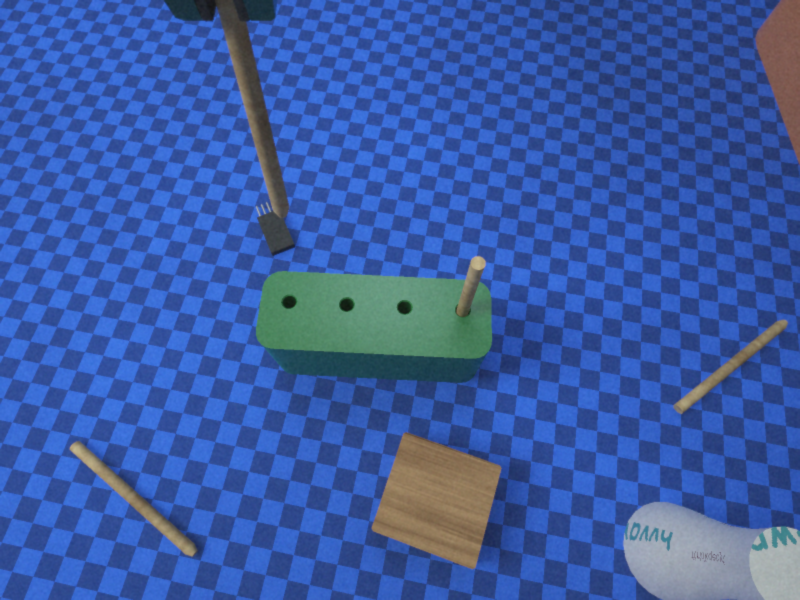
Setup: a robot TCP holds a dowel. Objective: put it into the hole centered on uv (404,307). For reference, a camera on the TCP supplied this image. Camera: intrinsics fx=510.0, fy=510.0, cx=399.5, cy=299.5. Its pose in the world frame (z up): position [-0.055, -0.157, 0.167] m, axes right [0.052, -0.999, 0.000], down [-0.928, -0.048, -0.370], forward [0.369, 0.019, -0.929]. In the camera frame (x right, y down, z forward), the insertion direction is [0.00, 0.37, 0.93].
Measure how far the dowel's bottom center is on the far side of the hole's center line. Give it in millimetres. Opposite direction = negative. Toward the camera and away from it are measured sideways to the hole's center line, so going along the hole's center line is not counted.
11

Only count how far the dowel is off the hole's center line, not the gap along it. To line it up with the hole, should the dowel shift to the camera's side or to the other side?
the camera's side

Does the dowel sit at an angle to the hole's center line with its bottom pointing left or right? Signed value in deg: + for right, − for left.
-3.4

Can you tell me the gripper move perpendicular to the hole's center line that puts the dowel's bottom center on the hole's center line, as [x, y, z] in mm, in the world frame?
[-3.1, -32.5, 0.0]

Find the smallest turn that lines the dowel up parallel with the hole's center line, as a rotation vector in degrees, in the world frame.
[-1, -11, 0]

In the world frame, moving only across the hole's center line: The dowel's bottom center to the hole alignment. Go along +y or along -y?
-y

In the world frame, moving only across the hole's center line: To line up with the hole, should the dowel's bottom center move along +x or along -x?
-x

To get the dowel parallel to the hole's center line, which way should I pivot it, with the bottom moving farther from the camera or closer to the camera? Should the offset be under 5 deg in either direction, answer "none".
Farther

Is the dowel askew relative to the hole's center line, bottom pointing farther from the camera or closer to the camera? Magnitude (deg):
Closer, 10.7 deg

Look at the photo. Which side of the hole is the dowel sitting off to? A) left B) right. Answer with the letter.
A

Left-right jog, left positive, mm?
-31 mm

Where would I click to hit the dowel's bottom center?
[282, 214]

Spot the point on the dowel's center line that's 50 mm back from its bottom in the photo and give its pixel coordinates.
[234, 23]

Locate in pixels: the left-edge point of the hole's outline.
[398, 308]

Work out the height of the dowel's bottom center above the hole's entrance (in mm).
56 mm

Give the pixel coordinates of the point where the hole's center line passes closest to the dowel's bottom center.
[406, 230]

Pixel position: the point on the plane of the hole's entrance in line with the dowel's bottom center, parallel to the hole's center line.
[315, 295]
